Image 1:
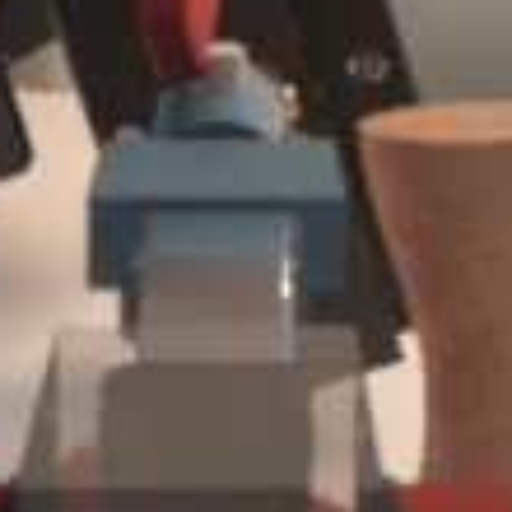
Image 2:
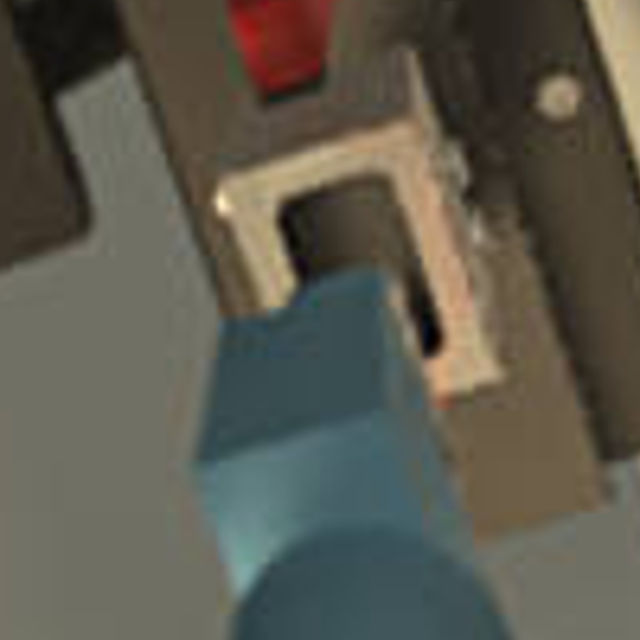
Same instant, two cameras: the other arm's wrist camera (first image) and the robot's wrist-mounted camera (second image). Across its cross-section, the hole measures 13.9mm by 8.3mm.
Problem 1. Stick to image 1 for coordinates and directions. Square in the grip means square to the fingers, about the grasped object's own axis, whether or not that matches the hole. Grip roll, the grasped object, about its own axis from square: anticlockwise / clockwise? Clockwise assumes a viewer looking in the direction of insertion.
Anticlockwise
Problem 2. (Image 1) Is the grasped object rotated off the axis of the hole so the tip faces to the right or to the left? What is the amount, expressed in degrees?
0 degrees
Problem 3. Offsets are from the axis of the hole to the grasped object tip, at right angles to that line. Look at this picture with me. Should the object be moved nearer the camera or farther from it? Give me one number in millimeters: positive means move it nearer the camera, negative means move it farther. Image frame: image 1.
+0.8 mm
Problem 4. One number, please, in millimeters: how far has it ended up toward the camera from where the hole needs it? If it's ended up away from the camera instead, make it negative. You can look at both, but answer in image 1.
-0.8 mm
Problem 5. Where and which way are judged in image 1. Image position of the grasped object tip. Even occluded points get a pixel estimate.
(213, 333)
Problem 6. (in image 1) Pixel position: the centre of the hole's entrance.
(206, 424)
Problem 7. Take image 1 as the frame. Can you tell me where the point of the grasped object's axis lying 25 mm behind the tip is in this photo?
(216, 233)
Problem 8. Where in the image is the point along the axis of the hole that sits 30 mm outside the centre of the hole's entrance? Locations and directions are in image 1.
(211, 273)
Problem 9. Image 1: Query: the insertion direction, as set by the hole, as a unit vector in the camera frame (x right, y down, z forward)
[0.00, 0.19, -0.98]
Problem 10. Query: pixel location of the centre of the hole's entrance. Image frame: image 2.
(360, 278)
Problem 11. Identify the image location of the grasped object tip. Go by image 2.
(371, 366)
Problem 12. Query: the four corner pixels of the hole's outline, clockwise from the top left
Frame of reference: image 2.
(271, 204), (385, 167), (449, 351), (335, 387)
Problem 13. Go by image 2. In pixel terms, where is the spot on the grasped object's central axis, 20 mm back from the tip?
(372, 491)
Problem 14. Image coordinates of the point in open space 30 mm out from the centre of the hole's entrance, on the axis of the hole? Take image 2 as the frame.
(356, 434)
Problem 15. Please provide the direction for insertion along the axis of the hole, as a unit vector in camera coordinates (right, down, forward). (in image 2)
[0.02, -0.18, 0.98]
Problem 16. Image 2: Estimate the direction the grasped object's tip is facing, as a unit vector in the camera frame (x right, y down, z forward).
[0.02, -0.18, 0.98]
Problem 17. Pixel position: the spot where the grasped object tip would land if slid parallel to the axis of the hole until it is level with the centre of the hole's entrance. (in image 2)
(372, 277)
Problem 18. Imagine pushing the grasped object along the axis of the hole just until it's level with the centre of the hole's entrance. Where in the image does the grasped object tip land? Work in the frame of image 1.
(210, 435)
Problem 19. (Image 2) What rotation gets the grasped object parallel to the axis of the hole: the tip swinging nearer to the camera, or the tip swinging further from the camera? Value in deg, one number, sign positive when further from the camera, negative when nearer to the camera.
0
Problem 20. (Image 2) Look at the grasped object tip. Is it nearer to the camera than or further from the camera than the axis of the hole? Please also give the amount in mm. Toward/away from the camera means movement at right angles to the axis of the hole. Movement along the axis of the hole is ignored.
0.0 mm
